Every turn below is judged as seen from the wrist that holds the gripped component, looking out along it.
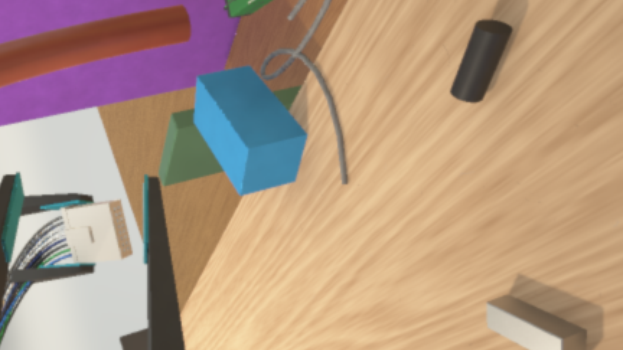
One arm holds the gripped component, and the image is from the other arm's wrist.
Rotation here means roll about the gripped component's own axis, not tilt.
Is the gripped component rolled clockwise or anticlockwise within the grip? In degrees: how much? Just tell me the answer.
clockwise, 18°
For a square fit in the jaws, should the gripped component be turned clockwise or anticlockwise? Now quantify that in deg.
anticlockwise, 18°
